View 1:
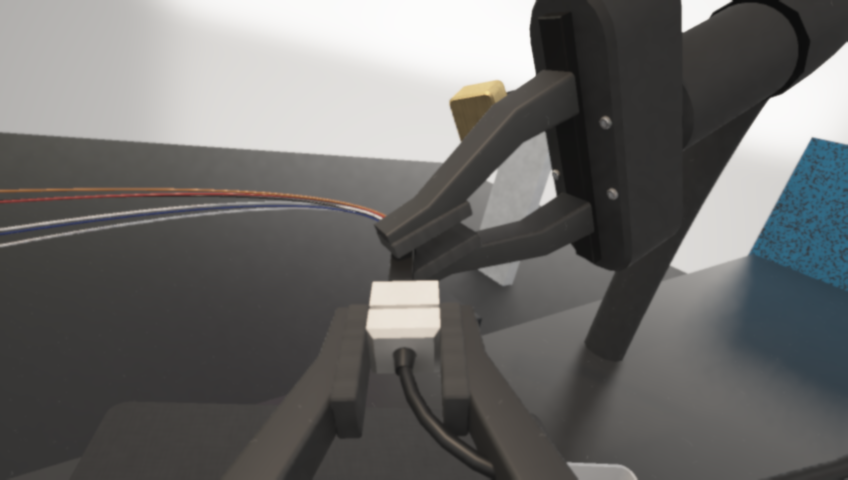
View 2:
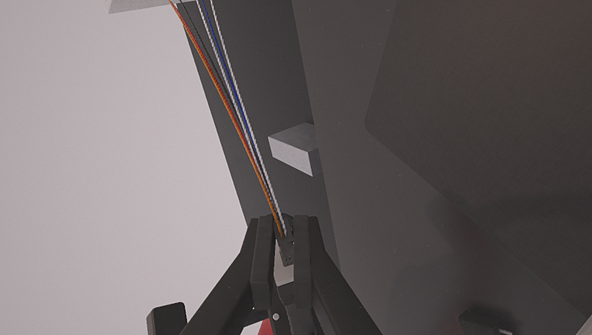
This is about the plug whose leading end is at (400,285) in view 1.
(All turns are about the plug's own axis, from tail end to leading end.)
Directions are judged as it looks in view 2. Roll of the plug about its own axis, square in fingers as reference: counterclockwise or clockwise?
counterclockwise
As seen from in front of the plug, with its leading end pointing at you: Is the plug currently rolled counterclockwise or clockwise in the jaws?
clockwise
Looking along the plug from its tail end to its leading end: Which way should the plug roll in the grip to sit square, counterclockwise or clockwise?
clockwise
